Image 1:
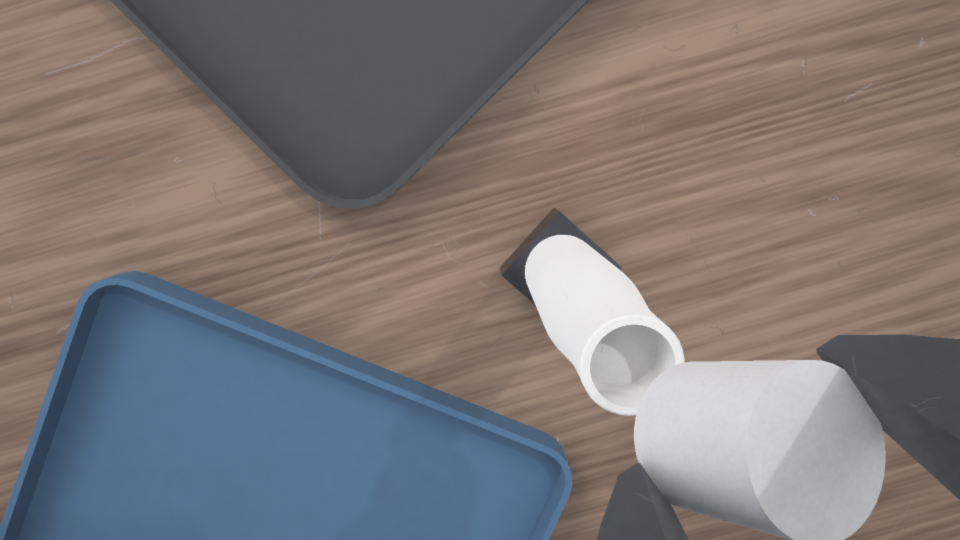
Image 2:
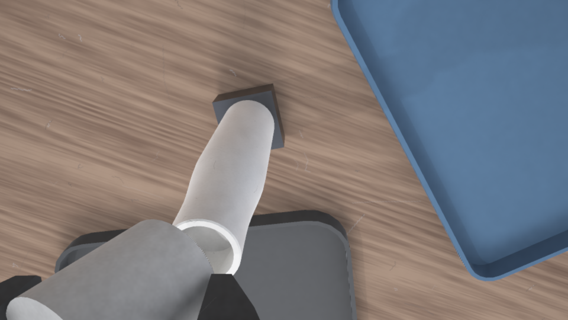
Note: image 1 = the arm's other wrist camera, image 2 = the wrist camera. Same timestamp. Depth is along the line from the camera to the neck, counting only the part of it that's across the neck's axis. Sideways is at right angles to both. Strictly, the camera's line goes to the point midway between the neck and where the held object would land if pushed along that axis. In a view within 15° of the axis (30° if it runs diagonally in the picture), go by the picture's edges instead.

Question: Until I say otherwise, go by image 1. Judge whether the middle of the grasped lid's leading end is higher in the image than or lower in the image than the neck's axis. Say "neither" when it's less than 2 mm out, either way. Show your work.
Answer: Leading end at (695, 434), neck at (632, 366)
Gap along the axis ≈ 19.4 mm
Pushed straight on, it lands at (664, 396)
Its miss has a component of 30.3 px down in the image
Scale that way ≈ 4.91 px/mm
Offset = 30.3 / 4.91 = 6.2 mm
So: lower
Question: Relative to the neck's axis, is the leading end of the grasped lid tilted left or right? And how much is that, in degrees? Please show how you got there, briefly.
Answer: Leading end at (695, 434)
20 mm back along its center line: (783, 446)
If it were straight, that would be at (737, 489)
The difference has a component of 48.9 px right
At about 6.93 px/mm, that's 48.9 / 6.93 = 7.1 mm
Its tail end leans asin(7.1 / 20) = 21° that way, so its leading end points left
So: 21° left
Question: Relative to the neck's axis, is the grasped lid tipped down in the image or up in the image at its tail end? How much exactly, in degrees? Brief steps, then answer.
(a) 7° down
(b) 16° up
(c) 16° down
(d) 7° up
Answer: Leading end at (695, 434)
20 mm back along its center line: (783, 446)
If it were straight, that would be at (737, 489)
The difference has a component of 36.1 px up in the image
At about 6.58 px/mm, that's 36.1 / 6.58 = 5.5 mm
Its tail end leans asin(5.5 / 20) = 16° that way, so its leading end points down in the image
So: b
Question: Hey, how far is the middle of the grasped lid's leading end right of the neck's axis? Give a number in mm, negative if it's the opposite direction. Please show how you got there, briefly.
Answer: Leading end at (695, 434), neck at (632, 366)
Gap along the axis ≈ 19.4 mm
Pushed straight on, it lands at (664, 396)
Its miss has a component of 33.3 px right
Scale that way ≈ 5.09 px/mm
Offset = 33.3 / 5.09 = 6.5 mm
So: 6.5
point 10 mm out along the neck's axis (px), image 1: (644, 382)
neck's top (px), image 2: (201, 254)
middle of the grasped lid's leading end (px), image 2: (171, 271)
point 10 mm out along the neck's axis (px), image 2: (192, 278)
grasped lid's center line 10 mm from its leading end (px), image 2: (135, 300)
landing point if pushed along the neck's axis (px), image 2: (192, 224)
